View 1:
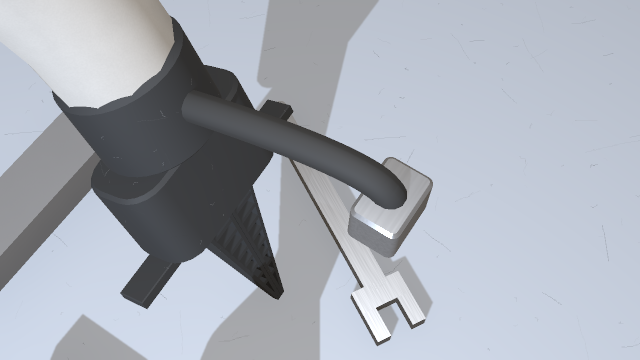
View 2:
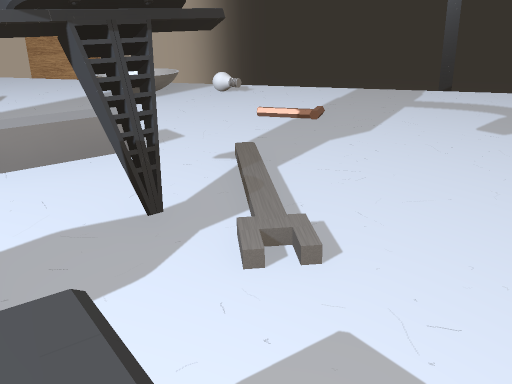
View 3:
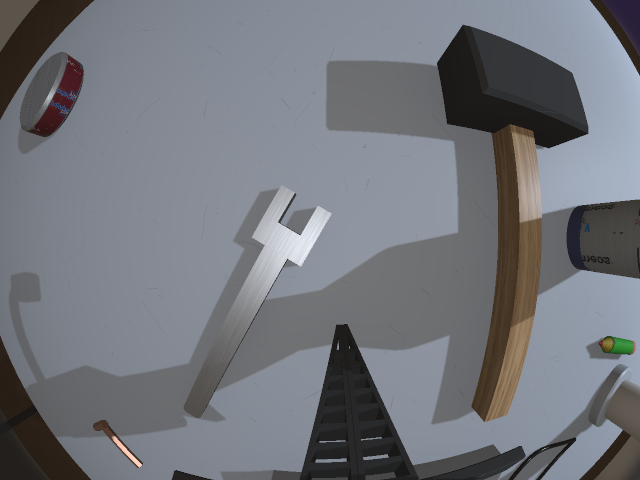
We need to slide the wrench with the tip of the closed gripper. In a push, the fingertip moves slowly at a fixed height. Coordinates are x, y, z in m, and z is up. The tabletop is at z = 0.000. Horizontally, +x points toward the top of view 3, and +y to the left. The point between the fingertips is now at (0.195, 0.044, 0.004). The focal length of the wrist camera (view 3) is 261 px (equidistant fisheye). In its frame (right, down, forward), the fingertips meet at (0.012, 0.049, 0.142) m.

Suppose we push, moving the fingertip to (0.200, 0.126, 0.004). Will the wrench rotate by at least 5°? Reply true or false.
false

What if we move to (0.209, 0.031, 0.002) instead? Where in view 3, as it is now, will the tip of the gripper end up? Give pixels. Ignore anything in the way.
(365, 303)

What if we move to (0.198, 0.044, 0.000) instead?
(341, 319)
